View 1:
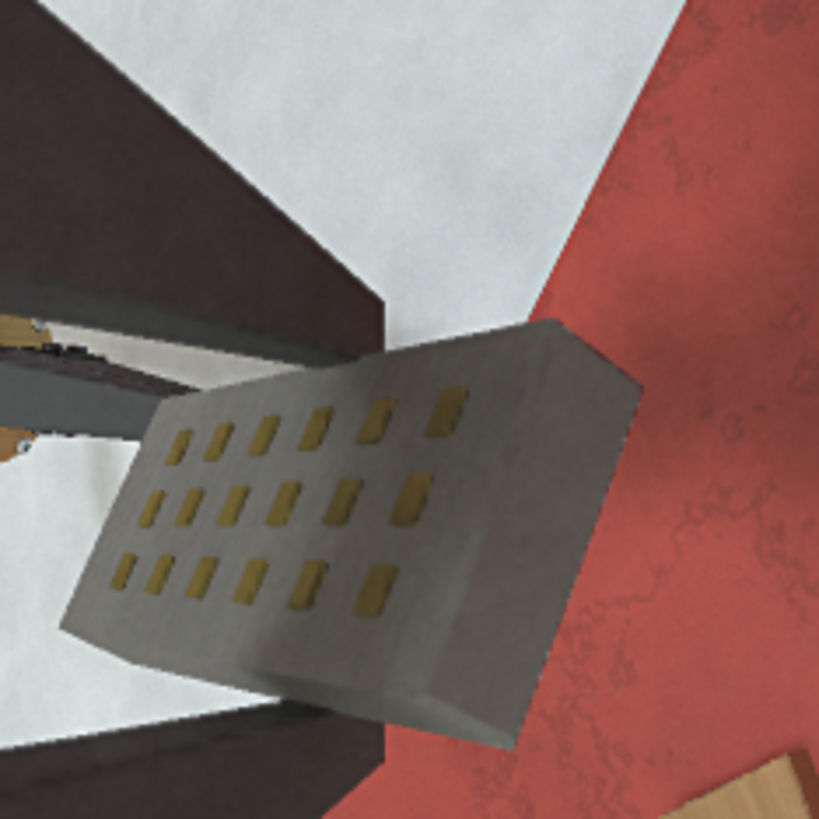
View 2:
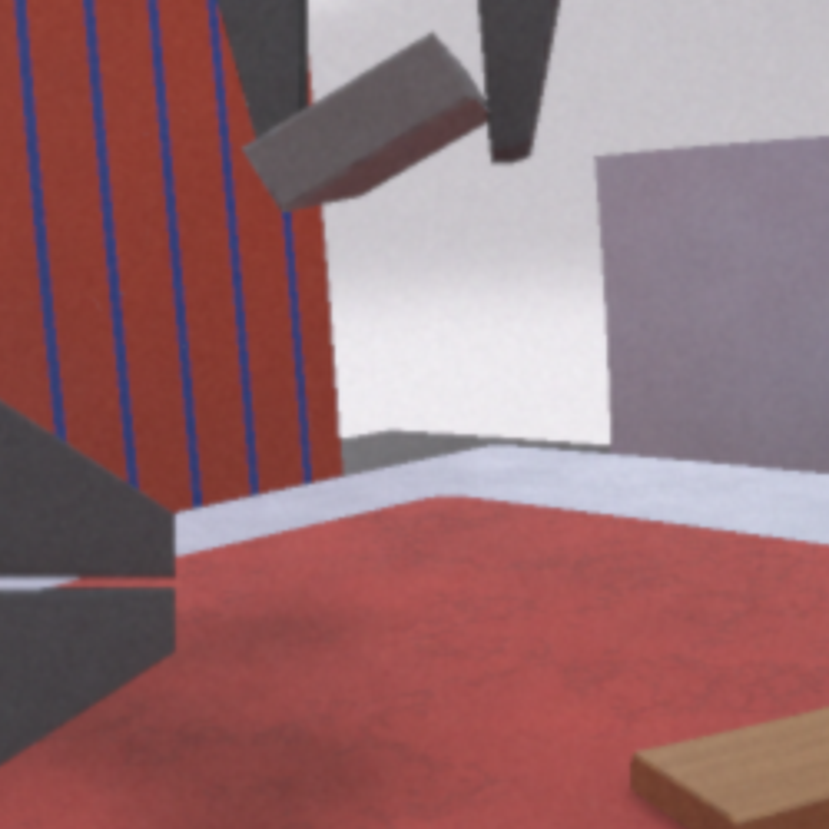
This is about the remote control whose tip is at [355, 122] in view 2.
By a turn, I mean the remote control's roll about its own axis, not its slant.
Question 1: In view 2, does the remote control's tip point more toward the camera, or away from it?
Toward
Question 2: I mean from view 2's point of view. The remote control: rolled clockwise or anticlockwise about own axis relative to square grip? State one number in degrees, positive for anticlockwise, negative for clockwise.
26.0
